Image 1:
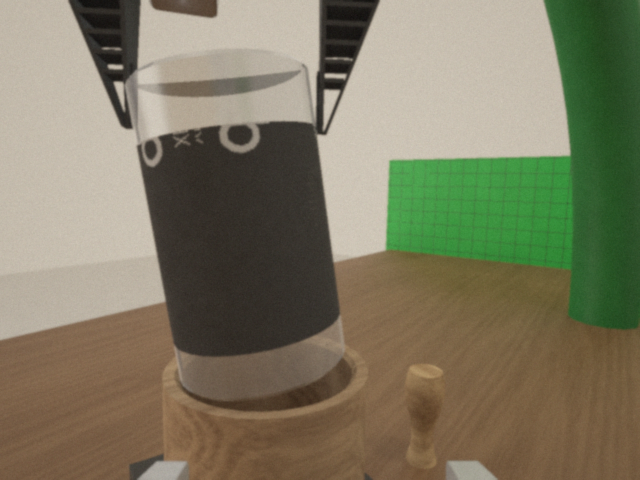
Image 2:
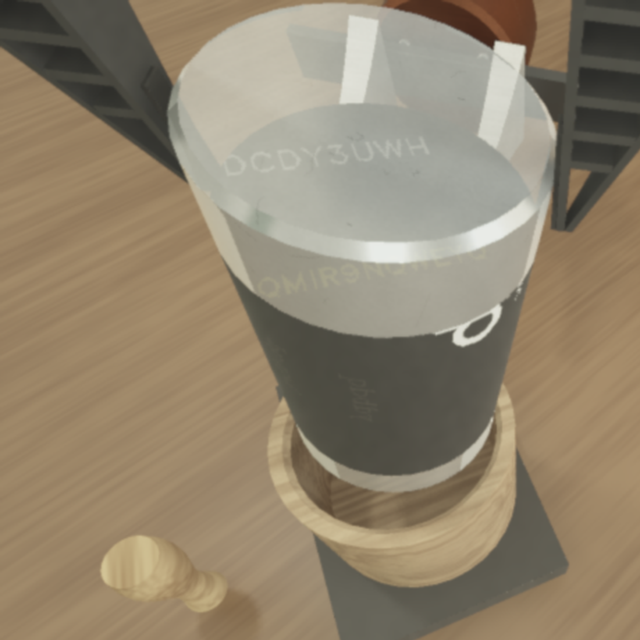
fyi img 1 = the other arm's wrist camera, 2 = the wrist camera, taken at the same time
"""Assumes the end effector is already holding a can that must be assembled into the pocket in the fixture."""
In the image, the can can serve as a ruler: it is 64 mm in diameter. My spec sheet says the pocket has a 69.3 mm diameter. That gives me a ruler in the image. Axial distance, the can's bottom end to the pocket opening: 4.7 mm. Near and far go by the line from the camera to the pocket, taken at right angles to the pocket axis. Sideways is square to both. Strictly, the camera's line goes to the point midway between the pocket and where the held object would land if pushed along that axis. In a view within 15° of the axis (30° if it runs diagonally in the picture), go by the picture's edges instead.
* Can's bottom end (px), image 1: (265, 361)
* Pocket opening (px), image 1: (268, 365)
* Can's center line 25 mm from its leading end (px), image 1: (255, 300)
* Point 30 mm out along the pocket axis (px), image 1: (268, 294)
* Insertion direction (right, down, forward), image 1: [-0.02, 0.99, 0.12]
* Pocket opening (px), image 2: (394, 428)
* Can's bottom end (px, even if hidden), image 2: (399, 404)
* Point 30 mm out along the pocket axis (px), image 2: (374, 383)
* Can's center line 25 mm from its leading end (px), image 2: (396, 365)
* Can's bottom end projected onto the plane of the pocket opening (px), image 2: (401, 410)
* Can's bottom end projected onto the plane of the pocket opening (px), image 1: (265, 372)

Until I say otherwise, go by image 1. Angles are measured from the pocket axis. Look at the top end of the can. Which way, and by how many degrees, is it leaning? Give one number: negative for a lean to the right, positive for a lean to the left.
+9°

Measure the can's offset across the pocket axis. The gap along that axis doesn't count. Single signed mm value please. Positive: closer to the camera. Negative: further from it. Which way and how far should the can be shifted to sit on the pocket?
-7.1

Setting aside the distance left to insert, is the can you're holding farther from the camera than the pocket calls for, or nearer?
Nearer

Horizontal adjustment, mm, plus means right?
1.2 mm

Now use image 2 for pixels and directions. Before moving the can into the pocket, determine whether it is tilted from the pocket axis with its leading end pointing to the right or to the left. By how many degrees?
Left, 8 degrees

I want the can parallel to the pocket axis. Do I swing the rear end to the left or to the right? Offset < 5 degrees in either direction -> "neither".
Left
